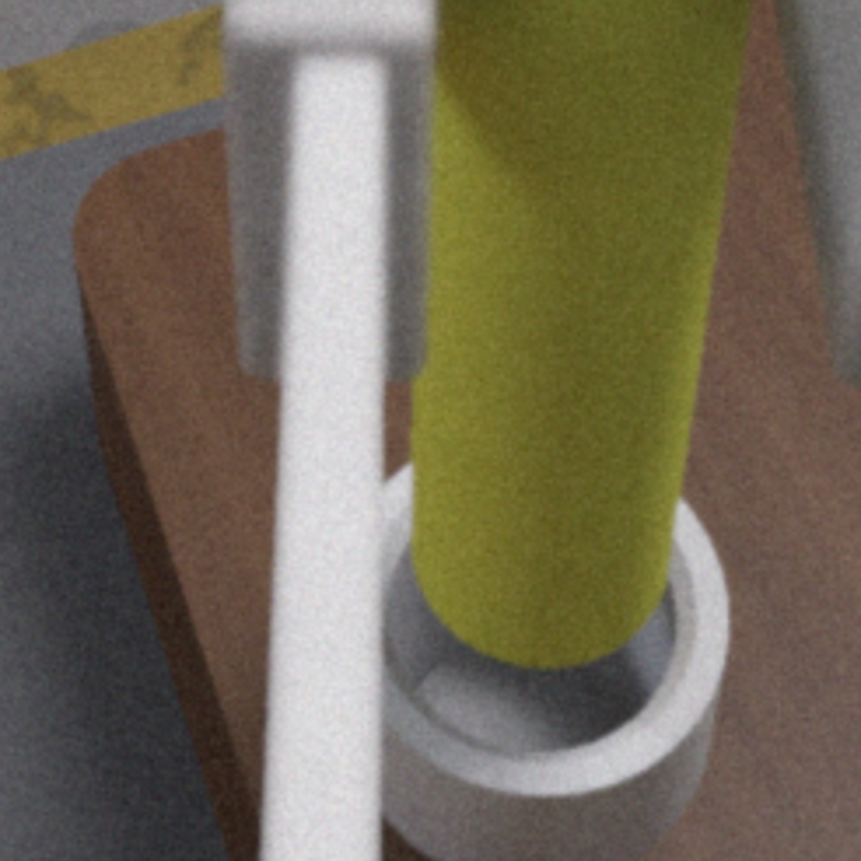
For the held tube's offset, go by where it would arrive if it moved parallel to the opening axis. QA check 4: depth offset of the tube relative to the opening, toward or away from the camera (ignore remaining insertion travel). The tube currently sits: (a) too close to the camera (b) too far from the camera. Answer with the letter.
a
